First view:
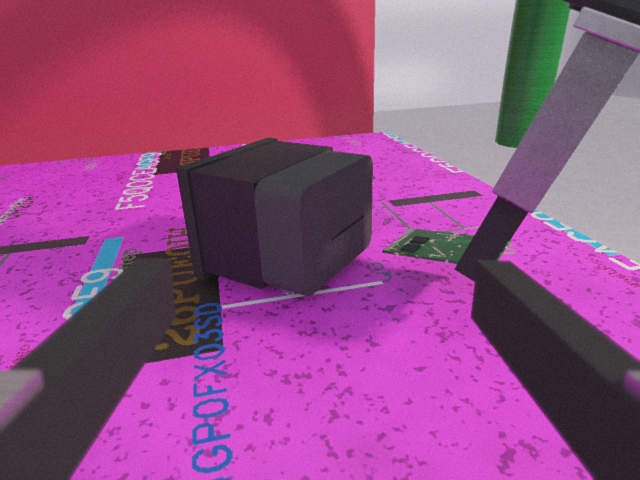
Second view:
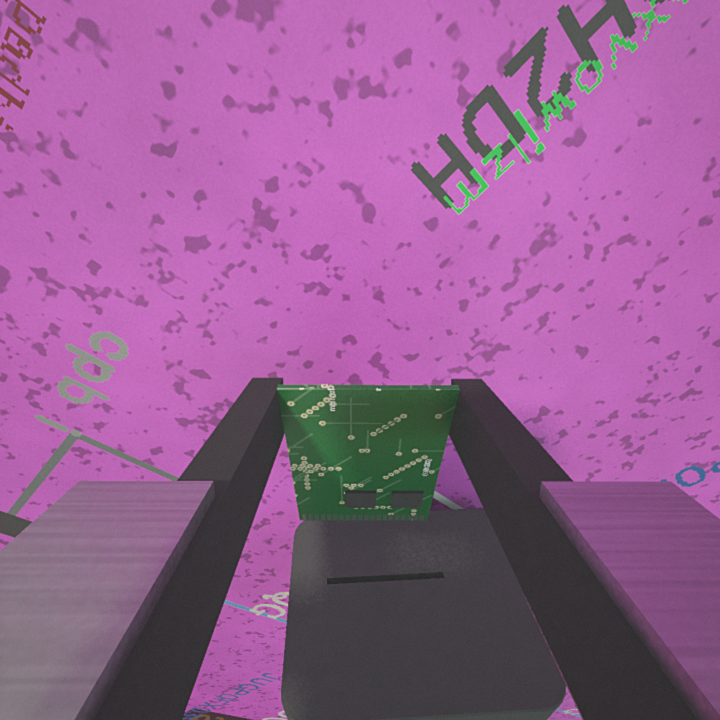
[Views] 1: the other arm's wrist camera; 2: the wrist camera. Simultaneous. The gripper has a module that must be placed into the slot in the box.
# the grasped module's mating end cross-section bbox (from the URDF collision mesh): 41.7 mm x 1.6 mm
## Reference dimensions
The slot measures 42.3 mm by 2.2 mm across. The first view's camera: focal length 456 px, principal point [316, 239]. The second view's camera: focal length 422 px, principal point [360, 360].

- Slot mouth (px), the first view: [348, 227]
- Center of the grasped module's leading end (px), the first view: [397, 239]
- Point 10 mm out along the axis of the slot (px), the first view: [362, 230]
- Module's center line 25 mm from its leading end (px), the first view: [436, 244]
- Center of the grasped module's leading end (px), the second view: [363, 518]
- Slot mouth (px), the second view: [385, 578]
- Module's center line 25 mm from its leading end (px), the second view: [365, 476]
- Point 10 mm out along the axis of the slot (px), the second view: [386, 564]
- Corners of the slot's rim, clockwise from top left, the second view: [327, 578], [443, 571], [444, 578], [326, 584]
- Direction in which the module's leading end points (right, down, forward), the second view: [-0.01, 0.74, 0.67]
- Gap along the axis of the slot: 30.0 mm
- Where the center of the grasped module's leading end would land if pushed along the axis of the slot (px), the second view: [364, 564]
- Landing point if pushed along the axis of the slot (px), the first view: [354, 230]

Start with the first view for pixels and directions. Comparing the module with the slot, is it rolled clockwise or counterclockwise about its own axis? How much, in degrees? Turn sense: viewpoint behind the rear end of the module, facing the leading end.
2.4 deg clockwise

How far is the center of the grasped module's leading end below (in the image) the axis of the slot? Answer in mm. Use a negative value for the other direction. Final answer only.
1.4

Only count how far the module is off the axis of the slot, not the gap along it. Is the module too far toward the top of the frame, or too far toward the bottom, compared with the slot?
Too far toward the bottom

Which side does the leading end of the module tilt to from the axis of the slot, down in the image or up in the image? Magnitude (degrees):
4.2 deg down

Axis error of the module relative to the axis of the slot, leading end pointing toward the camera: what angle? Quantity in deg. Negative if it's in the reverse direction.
-3.4

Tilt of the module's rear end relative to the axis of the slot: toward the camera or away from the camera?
Toward

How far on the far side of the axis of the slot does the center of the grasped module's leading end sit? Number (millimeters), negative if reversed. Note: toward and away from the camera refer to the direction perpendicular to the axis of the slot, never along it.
9.1

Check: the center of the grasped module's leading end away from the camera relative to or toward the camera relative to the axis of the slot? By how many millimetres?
9.1 mm away
